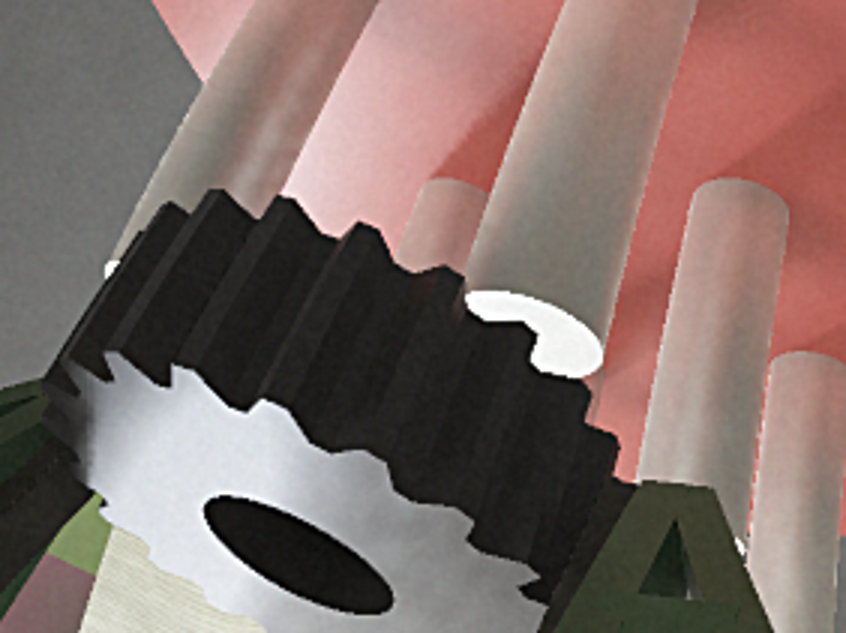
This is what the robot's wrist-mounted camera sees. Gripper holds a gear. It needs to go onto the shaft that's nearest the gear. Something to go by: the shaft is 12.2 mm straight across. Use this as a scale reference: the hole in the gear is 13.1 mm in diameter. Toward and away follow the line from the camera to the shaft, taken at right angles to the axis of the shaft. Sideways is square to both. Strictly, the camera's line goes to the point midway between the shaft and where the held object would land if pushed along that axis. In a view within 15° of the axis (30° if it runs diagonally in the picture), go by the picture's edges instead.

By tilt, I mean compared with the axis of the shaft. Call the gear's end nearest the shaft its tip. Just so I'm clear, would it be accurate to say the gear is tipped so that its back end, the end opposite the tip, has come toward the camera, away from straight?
Yes
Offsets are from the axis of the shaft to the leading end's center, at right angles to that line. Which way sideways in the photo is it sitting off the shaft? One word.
left
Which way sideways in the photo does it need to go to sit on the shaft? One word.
right
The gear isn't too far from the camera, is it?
No, it isn't.
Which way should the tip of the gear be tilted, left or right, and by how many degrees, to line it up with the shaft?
Left, 5 degrees
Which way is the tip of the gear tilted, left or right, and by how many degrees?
Right, 5 degrees
